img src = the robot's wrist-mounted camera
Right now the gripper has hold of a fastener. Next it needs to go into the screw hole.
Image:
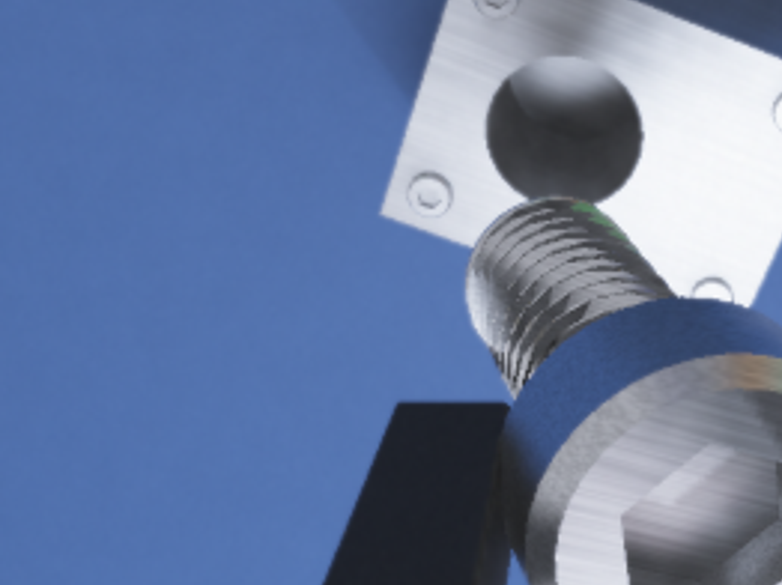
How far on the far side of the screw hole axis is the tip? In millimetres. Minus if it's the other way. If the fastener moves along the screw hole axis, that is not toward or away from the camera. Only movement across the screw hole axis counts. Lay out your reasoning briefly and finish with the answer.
Tip at [548, 275], screw hole at [564, 135]
Gap along the axis ≈ 37.5 mm
Pushed straight in, it lands at [571, 162]
Its miss has a component of 25.6 px away from the camera
Scale that way ≈ 7.13 px/mm
Offset = 25.6 / 7.13 = 3.6 mm
So: 3.6

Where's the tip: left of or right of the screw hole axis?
right

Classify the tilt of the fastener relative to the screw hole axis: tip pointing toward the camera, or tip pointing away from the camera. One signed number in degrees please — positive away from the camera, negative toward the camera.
5

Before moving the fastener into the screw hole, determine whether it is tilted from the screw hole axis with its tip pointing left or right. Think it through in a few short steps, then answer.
Tip at [548, 275]
50 mm back along its center line: [692, 498]
If it were straight, that would be at [500, 520]
The difference has a component of 183.8 px right
At about 11.93 px/mm, that's 183.8 / 11.93 = 15.4 mm
Its rear end leans asin(15.4 / 50) = 18° that way, so its tip points left
So: left

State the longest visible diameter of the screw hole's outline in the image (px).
161 px

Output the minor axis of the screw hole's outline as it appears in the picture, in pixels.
151 px

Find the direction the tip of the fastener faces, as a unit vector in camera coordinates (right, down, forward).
[-0.33, -0.46, 0.83]

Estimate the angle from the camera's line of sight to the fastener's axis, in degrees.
26 deg
